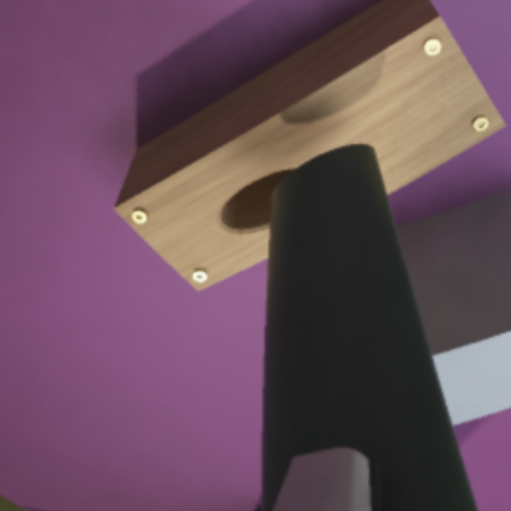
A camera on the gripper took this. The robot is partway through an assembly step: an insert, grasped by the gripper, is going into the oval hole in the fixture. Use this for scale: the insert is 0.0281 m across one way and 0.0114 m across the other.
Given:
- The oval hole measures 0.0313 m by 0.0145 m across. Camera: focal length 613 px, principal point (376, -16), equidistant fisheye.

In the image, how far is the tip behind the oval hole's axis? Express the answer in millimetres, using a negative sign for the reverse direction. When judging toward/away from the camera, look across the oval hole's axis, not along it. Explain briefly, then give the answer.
Tip at (322, 177), oval hole at (268, 202)
Gap along the axis ≈ 15.7 mm
Pushed straight in, it lands at (319, 142)
Its miss has a component of 59.6 px toward the viewer
Scale that way ≈ 3.09 px/mm
Offset = 59.6 / 3.09 = 19.3 mm
=> -19.3

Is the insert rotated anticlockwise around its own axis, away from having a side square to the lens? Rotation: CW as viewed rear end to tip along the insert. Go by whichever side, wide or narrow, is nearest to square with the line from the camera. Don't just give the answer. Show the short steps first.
Across its tip, its midline runs from (274, 203) to (373, 149)
Square to the camera, that would run from (264, 181) to (380, 172)
So it's rolled about 28° anticlockwise
=> yes

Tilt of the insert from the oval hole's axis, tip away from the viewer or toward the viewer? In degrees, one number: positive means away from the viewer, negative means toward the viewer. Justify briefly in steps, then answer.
Tip at (322, 177)
50 mm back along its center line: (337, 322)
If it were straight, that would be at (339, 340)
The difference has a component of 17.2 px toward the viewer
At about 3.74 px/mm, that's 17.2 / 3.74 = 4.6 mm
Its rear end leans asin(4.6 / 50) = 5° that way, so its tip points away from the viewer
=> 5

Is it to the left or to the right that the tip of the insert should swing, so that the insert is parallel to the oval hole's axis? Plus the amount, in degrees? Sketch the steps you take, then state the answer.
Tip at (322, 177)
50 mm back along its center line: (337, 322)
If it were straight, that would be at (339, 340)
The difference has a component of 2.3 px to the left
At about 6.03 px/mm, that's 2.3 / 6.03 = 0.4 mm
Its rear end leans asin(0.4 / 50) = 0° that way
=> 0 degrees

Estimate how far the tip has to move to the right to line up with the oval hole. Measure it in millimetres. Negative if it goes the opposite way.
-13.8
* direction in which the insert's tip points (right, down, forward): [-0.12, -0.20, 0.97]
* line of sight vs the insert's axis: 30 degrees
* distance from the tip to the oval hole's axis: 23.8 mm
